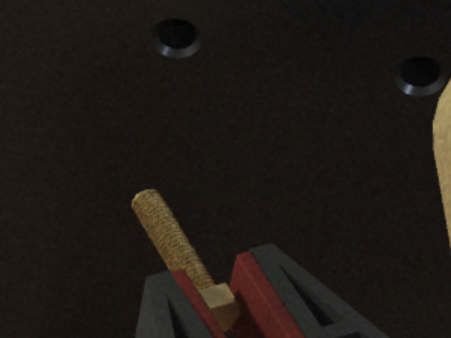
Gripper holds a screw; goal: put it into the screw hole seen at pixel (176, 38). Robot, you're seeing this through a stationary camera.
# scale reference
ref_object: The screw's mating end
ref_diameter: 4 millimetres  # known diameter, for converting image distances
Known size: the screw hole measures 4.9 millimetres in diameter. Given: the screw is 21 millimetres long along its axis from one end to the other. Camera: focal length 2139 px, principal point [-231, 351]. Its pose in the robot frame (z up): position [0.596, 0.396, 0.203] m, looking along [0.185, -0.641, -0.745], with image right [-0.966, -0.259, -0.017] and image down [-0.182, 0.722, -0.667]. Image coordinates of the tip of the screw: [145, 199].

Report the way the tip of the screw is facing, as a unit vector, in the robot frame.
[0.55, -0.84, 0.04]

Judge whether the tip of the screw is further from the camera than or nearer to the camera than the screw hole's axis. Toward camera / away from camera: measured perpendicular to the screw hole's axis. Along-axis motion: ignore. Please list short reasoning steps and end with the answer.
Tip at [145, 199], screw hole at [176, 38]
Gap along the axis ≈ 16.0 mm
Pushed straight in, it lands at [163, 117]
Its miss has a component of 80.3 px further from the camera
Scale that way ≈ 5.94 px/mm
Offset = 80.3 / 5.94 = 13.5 mm
So: further

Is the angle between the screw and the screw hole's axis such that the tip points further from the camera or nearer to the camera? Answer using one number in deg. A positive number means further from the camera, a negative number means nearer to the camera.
-1

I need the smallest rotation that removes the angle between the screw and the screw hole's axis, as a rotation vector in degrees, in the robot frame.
[2, 0, -33]

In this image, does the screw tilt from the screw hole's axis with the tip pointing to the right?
no

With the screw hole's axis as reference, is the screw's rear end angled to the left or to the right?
right
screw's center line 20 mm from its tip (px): [213, 312]
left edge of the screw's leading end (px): [131, 202]
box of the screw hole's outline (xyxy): [157, 23, 195, 53]
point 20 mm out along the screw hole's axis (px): [153, 141]
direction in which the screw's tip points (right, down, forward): [-0.31, -0.73, 0.61]
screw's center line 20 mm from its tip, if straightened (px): [121, 310]
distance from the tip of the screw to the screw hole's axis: 13.5 mm
